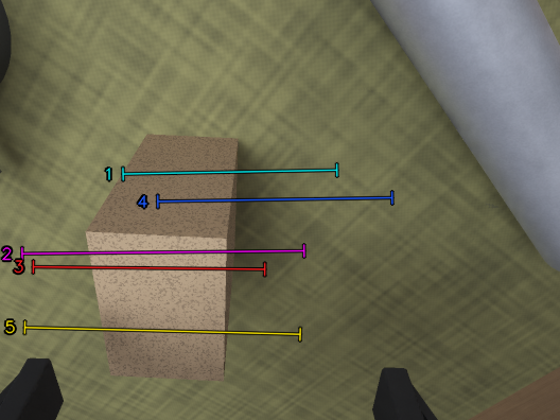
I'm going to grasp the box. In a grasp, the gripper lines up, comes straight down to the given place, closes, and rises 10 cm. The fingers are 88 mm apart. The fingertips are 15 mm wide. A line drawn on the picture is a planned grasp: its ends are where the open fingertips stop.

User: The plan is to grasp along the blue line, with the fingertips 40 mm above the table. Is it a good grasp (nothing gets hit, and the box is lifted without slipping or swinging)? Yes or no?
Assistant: No
